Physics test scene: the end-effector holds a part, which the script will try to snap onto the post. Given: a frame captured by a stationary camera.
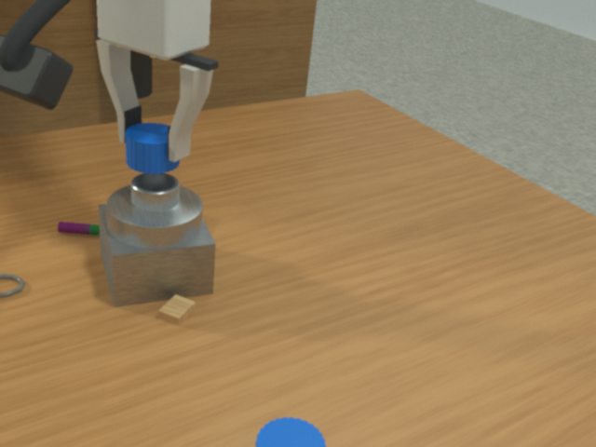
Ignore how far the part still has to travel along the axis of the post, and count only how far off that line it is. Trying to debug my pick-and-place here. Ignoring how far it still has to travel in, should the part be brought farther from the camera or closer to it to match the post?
Closer
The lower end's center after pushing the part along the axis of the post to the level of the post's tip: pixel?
(152, 173)
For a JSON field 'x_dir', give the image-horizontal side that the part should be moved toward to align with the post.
right
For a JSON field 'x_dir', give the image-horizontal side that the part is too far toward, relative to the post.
left
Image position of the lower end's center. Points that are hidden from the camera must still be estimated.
(152, 162)
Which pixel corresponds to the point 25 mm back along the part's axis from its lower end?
(152, 135)
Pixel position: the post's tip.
(155, 182)
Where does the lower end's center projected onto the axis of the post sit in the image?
(155, 170)
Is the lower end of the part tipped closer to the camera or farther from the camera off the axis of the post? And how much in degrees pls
0.0 deg
